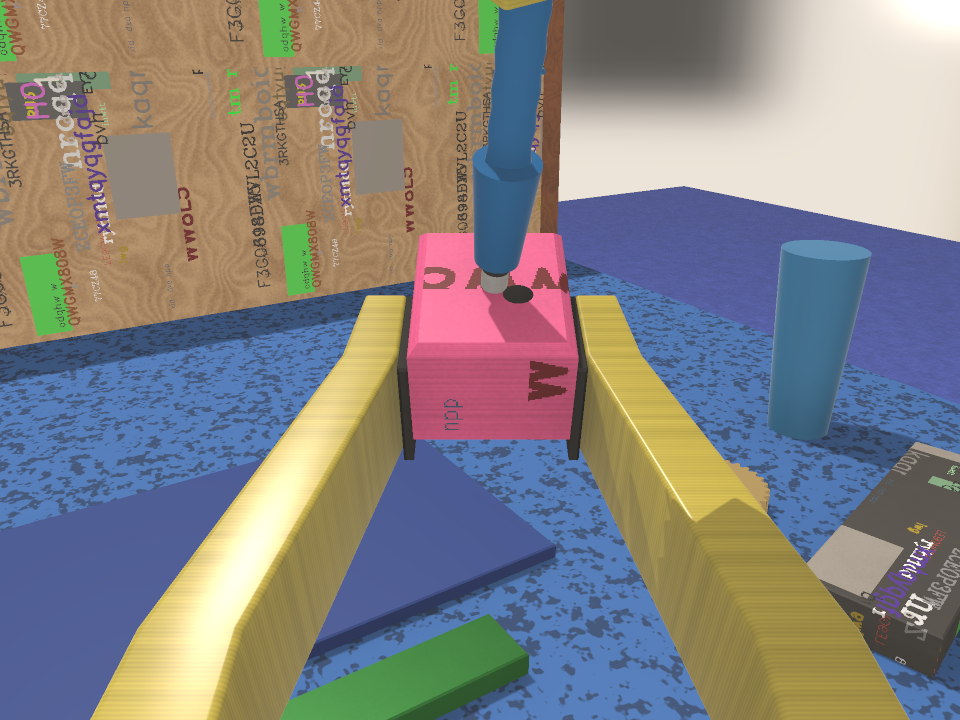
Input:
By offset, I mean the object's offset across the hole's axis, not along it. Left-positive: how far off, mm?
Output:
5 mm
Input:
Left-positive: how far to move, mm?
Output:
-5 mm
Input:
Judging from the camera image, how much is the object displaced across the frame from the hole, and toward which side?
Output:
5 mm toward the left
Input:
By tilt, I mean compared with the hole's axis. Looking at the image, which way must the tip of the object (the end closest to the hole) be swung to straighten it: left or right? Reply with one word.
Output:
right
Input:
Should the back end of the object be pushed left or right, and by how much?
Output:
Left, 4°
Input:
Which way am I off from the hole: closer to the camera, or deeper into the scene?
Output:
Deeper into the scene.
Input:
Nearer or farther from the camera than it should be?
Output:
farther
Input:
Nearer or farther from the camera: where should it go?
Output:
nearer
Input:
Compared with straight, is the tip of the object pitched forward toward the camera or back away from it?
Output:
The tip is pitched back away from the camera.
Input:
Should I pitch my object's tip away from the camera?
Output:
No.
